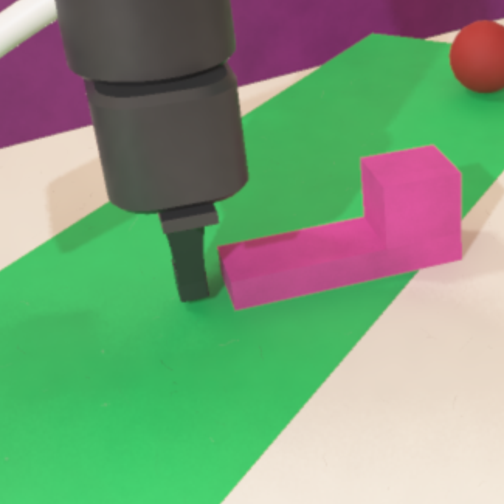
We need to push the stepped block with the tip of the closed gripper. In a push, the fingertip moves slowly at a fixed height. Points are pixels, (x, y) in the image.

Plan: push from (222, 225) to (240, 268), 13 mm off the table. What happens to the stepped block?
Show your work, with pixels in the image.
In the image, it goes mostly down.
The center of mass is at (370, 228). Projected to the push's height, it's at (371, 237).
The push's line passes left of the center of mass.
Pushing down, left of the center of mass, turns it counterclockwise.
Answer: It slides, and turns counterclockwise by about 20° (seen from above).
